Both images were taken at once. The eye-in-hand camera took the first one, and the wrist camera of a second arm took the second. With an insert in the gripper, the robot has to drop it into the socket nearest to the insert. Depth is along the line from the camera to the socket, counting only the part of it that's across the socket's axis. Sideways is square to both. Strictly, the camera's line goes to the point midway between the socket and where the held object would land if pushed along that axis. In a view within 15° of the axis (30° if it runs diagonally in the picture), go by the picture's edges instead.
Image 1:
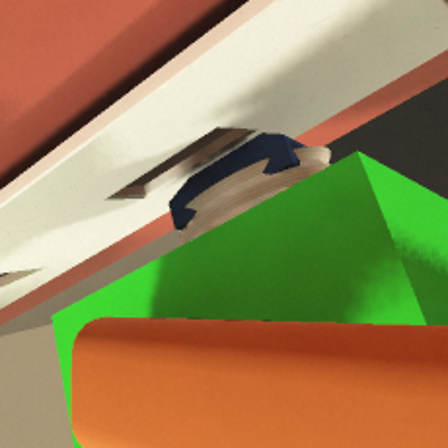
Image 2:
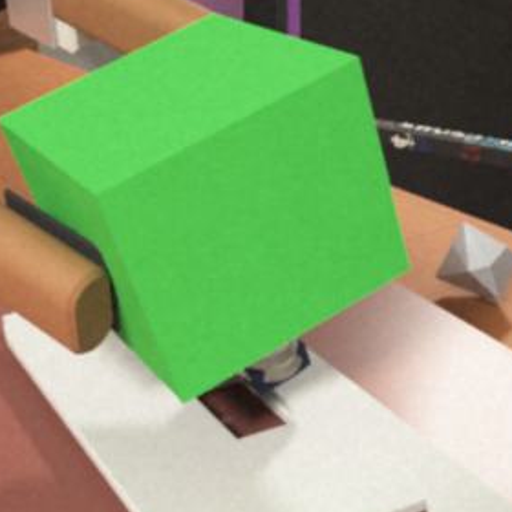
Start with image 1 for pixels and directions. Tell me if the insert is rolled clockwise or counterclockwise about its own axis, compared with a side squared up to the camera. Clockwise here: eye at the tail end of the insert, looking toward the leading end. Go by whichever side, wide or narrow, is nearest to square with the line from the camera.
Counterclockwise

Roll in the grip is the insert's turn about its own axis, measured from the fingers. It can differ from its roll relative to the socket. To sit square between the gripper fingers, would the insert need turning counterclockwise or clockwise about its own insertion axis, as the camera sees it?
Counterclockwise

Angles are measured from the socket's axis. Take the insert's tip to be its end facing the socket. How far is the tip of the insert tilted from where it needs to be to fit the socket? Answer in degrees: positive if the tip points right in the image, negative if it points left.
+7°

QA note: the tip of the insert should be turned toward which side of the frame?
Left

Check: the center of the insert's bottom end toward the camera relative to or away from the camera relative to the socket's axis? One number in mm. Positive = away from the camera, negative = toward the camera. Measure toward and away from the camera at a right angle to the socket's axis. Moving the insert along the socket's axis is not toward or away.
5.9

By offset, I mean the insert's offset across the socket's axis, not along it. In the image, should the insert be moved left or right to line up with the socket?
Left

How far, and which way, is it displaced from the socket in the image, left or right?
9.3 mm right

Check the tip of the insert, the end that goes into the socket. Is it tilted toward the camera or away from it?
Away from it

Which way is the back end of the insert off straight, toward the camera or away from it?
Toward the camera, by 16°.
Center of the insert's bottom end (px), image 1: (237, 162)
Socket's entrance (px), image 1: (178, 166)
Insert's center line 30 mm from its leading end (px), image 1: (285, 313)
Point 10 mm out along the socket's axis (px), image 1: (201, 215)
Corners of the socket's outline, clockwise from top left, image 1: (107, 198), (216, 128), (254, 131), (147, 196)
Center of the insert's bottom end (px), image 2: (263, 370)
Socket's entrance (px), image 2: (239, 402)
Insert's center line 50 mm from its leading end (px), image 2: (193, 174)
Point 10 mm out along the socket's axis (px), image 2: (238, 361)
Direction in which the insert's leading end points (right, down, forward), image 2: [0.30, 0.79, 0.53]
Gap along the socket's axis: 2.6 mm
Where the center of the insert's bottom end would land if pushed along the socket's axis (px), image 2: (263, 380)
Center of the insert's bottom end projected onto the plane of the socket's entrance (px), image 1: (231, 149)

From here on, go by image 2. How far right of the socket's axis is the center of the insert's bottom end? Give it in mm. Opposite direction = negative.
5.4

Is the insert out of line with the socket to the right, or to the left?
right
